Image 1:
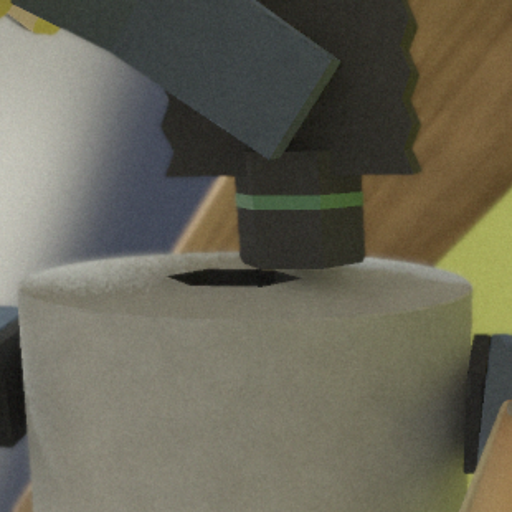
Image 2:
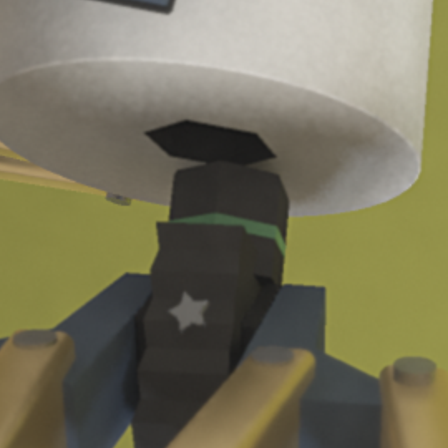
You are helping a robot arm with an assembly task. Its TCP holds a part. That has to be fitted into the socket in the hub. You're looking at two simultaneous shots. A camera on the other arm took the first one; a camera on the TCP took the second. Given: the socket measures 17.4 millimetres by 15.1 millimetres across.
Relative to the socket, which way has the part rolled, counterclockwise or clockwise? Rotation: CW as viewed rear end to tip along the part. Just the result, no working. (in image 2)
clockwise

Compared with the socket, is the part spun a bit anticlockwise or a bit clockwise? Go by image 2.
clockwise

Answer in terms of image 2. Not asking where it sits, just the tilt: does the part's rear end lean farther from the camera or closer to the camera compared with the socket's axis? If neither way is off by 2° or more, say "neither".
closer

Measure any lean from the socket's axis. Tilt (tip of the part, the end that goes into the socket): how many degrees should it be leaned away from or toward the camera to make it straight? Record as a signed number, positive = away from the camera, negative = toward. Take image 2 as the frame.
-3°

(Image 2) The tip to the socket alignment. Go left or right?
left

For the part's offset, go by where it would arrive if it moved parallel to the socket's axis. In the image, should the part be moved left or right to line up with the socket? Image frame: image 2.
Left

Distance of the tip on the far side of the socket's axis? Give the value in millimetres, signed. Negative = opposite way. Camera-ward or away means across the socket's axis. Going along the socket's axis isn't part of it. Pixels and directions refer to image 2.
+8.1

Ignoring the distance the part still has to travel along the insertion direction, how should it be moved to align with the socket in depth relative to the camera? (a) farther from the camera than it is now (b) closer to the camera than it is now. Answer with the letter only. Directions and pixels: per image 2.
b
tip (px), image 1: [303, 262]
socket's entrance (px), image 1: [234, 277]
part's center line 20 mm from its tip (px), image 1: [294, 105]
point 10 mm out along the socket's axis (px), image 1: [232, 199]
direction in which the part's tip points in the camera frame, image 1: [0.01, 0.97, 0.23]
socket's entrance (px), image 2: [211, 145]
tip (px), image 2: [233, 182]
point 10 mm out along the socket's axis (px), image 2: [203, 219]
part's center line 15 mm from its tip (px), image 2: [222, 288]
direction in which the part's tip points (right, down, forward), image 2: [0.05, -0.97, 0.25]
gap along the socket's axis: 2.1 mm
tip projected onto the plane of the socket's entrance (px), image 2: [235, 168]
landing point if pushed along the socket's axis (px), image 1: [303, 278]
